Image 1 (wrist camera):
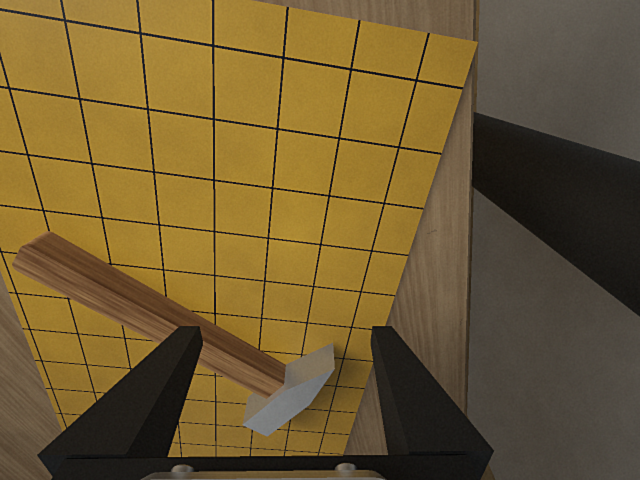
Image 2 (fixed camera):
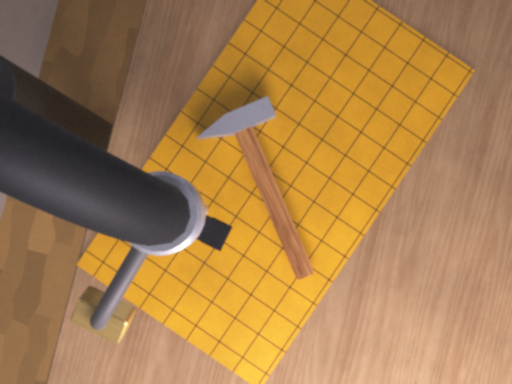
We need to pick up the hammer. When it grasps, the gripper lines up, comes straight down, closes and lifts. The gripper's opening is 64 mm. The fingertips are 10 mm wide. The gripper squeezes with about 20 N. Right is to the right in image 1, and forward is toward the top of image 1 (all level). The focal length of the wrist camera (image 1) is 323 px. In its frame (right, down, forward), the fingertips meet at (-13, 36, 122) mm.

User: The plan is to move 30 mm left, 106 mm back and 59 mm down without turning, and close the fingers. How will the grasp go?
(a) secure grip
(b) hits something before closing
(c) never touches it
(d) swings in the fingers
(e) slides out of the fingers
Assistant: b
